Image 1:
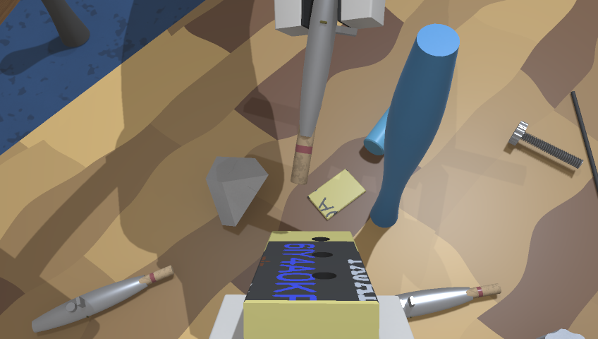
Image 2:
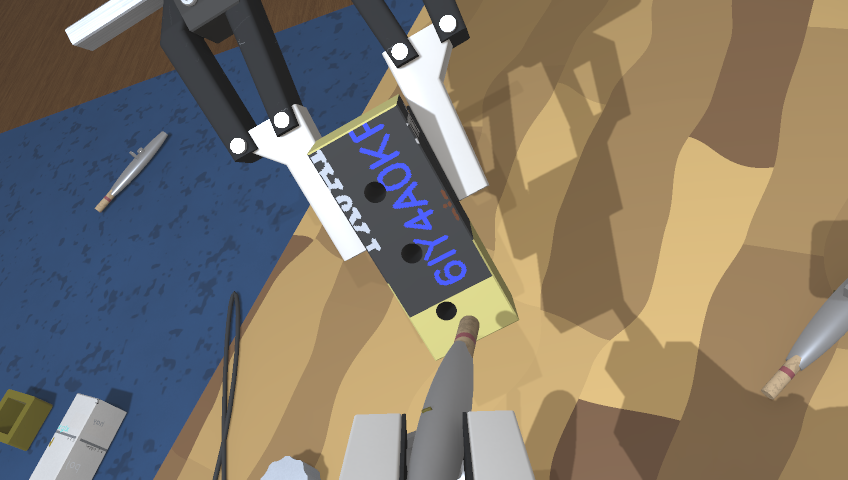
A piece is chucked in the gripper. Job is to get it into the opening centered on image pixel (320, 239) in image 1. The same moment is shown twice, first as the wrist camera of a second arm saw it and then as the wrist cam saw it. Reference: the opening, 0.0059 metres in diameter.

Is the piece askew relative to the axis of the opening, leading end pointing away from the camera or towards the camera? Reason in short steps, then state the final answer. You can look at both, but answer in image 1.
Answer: If it were straight, the piece would be seen about 84° from end-on
It's seen about 80° from end-on
Its tail end leans 84 - 80 = 4° towards the camera, so its leading end points away from the camera
Final answer: Away

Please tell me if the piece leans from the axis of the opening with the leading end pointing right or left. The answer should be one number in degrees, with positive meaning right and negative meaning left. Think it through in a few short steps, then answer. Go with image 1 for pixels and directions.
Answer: Leading end at (298, 182)
50 mm back along its center line: (324, 16)
If it were straight, that would be at (298, 17)
The difference has a component of 26.4 px right
At about 3.36 px/mm, that's 26.4 / 3.36 = 7.9 mm
Its tail end leans asin(7.9 / 50) = 9° that way, so its leading end points left
Final answer: -9

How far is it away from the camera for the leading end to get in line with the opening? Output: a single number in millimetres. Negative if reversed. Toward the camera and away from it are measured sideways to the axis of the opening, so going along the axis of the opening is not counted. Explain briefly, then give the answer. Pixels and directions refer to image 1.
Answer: Image 1: leading end at (298, 182), opening at (320, 239)
Image 2: leading end at (469, 324), opening at (446, 311)
Let g be the gap along the axis, d the offset away from image 1's camera, and s the offset to the right in image 1
s ≈ -6.9 mm
In image 1 it looks 17.2 mm out along the axis: 0.98 g + 0.21 d = 17.2
In image 2 it looks 3.8 mm out along the axis: 0.43 g + 0.82 d + 0.38 s = 3.8
Solving: g = 17.9 mm, d = -1.5 mm
Final answer: 1.5
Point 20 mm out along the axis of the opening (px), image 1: (320, 175)
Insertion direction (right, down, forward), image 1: [0.00, 1.00, 0.08]
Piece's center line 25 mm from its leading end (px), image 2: (457, 374)
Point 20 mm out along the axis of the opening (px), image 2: (449, 344)
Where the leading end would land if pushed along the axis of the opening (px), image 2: (465, 295)
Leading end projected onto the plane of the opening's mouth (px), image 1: (298, 240)

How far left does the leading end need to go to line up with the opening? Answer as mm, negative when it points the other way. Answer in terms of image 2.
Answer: 5.8

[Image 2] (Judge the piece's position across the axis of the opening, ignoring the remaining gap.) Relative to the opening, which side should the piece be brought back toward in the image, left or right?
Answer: Left
